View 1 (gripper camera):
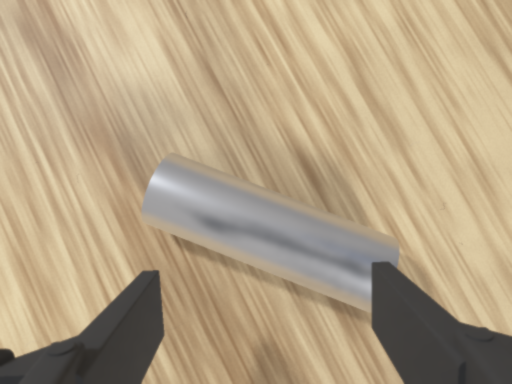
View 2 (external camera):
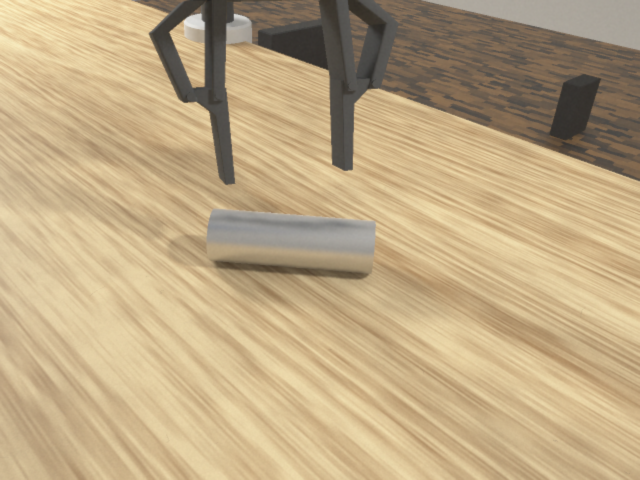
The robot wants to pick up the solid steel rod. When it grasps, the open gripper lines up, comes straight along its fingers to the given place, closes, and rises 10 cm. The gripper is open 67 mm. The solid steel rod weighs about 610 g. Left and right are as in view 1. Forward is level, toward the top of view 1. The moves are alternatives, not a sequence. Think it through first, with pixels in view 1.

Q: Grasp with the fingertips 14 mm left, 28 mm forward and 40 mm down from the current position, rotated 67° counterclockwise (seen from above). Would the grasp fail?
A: Open fingertips: (204, 290) and (261, 145)
Their height above the table: 11 mm
Way in: clear.
The fingers overlap it by 25 mm from their tips.
Width at the pads: 31 mm
Once gripped, the pads press on it head-on.
Weight: about 610 g
Center of mass: (268, 230)
The pads can hold that.
Answer: No

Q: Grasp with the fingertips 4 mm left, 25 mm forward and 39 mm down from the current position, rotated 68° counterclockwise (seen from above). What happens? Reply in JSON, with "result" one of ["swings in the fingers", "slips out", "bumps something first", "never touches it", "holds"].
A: Open fingertips: (229, 300) and (283, 152)
Their height above the table: 11 mm
Way in: clear.
The fingers overlap it by 25 mm from their tips.
Width at the pads: 31 mm
Once gripped, the pads press on it head-on.
Weight: about 610 g
Center of mass: (268, 230)
The pads can hold that.
Answer: {"result": "holds"}

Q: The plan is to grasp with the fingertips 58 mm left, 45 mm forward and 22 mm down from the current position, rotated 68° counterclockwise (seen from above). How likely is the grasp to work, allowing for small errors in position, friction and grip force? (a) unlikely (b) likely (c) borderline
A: Open fingertips: (84, 253) and (149, 95)
Their height above the table: 28 mm
Way in: clear.
Between the pads: nothing. They close 2 mm to the side of it.
Answer: a

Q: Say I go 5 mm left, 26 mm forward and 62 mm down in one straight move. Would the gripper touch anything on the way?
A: Path of the gripper's tip: (266, 299) to (254, 223)
Height above the table: 50 mm to -11 mm
After 19 mm, a finger hits the solid steel rod at (368, 284).
Answer: Yes

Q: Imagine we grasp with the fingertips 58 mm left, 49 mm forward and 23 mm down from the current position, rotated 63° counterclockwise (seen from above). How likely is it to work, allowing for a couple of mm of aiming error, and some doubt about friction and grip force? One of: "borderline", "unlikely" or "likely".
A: Open fingertips: (81, 240) and (156, 89)
Their height above the table: 27 mm
Way in: clear.
Between the pads: nothing. They close 3 mm to the side of it.
Answer: unlikely
